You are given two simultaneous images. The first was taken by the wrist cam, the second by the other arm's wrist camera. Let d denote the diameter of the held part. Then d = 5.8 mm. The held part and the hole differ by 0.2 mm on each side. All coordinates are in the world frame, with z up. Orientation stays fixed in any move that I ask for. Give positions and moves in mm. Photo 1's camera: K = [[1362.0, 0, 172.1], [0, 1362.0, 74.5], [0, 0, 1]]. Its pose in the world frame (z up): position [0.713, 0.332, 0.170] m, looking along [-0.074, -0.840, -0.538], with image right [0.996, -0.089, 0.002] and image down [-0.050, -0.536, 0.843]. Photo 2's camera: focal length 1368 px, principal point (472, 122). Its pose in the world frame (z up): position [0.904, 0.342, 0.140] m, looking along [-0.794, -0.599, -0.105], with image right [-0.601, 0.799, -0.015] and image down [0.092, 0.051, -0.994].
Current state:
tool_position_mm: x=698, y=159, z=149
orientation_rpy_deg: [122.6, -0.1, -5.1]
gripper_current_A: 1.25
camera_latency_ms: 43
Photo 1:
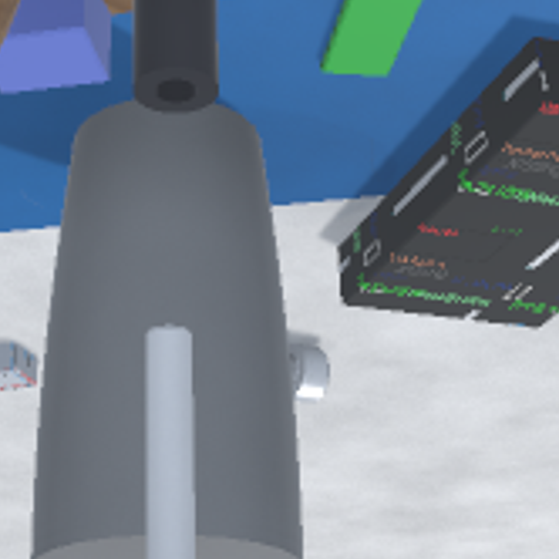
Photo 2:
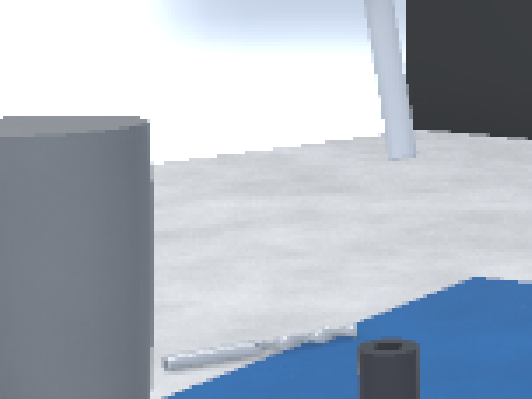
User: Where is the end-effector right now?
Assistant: x=698, y=159, z=149
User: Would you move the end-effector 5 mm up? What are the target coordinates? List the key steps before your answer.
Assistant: Now at x=698, y=159, z=149
Move by x=0, y=0, z=5
x: 698 + 0 = 698
y: 159 + 0 = 159
z: 149 + 5 = 154
So: x=698, y=159, z=154
